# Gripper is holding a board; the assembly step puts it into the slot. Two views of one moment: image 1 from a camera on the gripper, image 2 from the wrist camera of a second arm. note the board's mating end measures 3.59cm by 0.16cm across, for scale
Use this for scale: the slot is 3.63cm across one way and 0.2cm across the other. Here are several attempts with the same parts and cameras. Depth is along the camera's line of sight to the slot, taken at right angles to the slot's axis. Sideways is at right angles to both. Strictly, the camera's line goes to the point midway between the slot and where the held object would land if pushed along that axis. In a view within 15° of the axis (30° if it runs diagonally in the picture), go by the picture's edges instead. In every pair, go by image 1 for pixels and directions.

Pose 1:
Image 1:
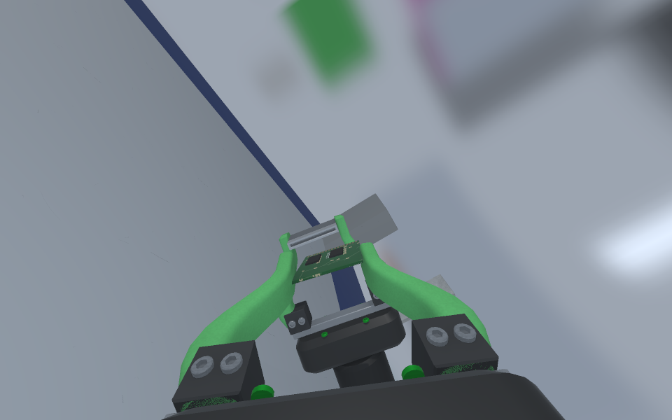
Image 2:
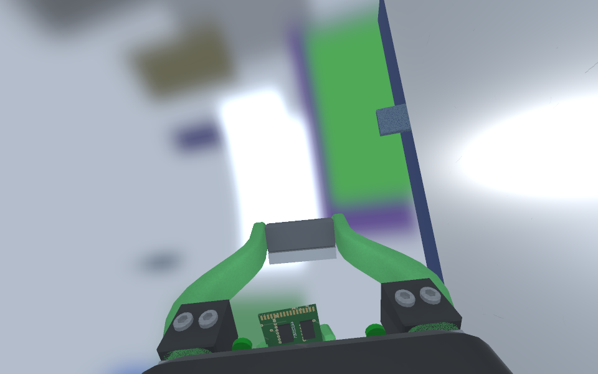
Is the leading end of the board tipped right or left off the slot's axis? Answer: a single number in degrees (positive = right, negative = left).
6
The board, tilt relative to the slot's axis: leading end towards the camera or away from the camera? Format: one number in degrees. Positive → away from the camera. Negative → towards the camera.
6
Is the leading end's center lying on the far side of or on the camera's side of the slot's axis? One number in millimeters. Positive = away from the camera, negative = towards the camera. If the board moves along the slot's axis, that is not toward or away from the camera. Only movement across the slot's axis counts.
-0.6
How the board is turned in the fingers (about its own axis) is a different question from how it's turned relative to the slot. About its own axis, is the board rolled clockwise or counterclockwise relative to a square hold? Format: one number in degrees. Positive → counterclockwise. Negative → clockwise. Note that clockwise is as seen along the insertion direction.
12
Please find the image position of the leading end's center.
(332, 249)
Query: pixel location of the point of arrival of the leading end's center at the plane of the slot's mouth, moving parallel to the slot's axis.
(330, 236)

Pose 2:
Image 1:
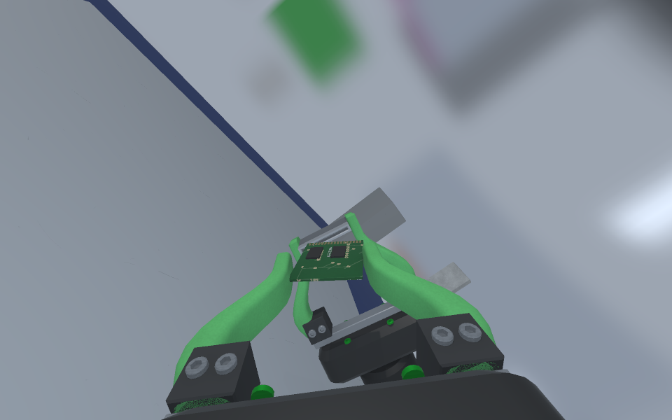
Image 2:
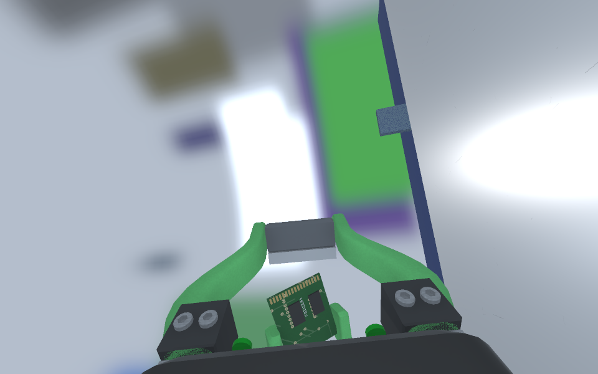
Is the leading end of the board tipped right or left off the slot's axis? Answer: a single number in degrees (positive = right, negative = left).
10
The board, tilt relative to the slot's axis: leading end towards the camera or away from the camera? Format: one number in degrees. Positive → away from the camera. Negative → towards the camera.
-3
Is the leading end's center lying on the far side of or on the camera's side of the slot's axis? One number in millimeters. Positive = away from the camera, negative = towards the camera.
-2.4
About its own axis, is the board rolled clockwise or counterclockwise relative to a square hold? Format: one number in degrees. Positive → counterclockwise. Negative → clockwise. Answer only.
0
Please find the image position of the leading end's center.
(335, 242)
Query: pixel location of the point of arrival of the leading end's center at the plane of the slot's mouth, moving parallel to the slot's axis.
(333, 235)

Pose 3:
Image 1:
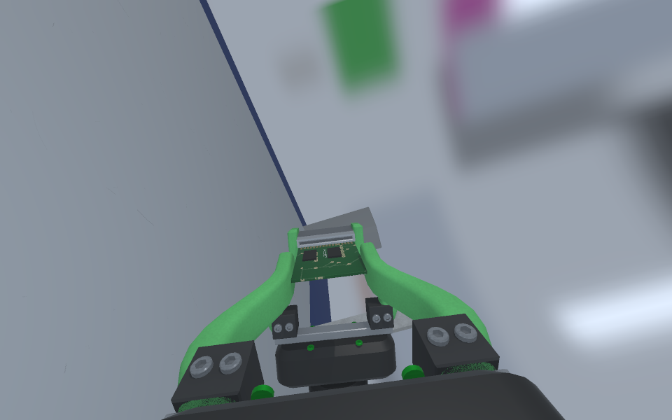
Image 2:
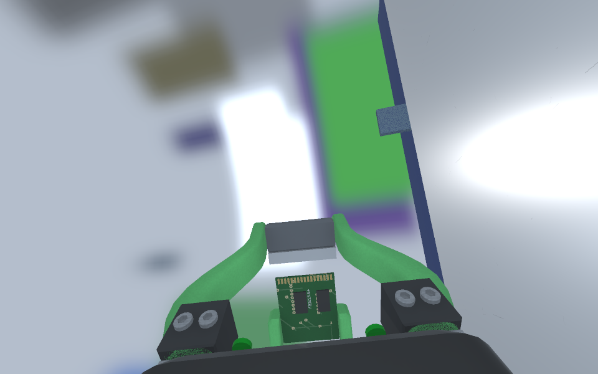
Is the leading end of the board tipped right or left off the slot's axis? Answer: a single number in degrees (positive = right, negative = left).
0
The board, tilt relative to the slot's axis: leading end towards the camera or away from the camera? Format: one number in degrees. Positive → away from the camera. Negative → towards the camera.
0
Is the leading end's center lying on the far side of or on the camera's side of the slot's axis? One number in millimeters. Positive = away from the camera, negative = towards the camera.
0.0
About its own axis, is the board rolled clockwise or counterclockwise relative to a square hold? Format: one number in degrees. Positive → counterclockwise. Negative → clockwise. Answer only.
0
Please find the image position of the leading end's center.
(326, 245)
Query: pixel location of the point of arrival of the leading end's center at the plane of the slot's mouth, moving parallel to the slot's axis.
(326, 240)

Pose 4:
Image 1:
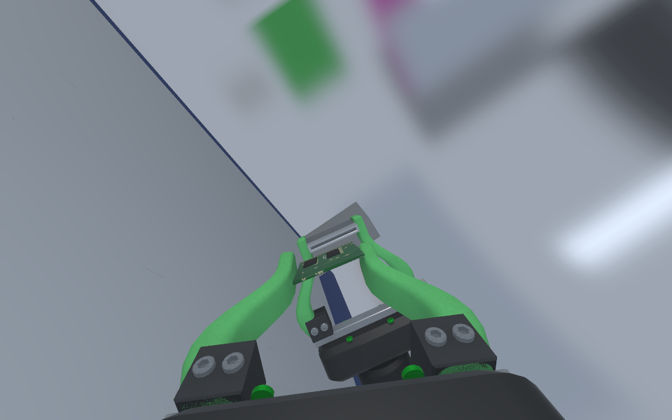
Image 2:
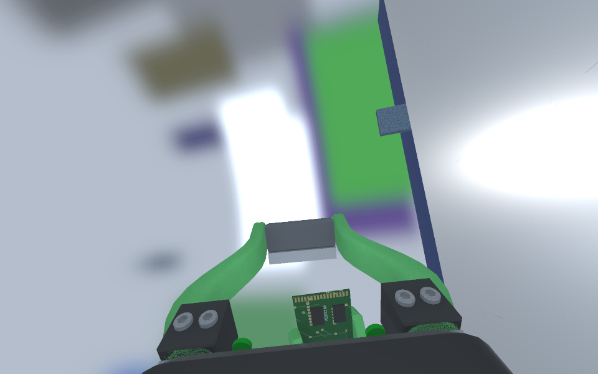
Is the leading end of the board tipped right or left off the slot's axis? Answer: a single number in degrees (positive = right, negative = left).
1
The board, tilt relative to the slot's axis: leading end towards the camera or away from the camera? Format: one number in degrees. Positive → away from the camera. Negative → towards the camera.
10
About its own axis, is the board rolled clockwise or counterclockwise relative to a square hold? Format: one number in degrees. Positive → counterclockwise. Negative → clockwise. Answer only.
15
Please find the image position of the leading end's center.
(326, 253)
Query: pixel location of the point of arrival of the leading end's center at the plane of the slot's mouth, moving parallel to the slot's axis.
(322, 243)
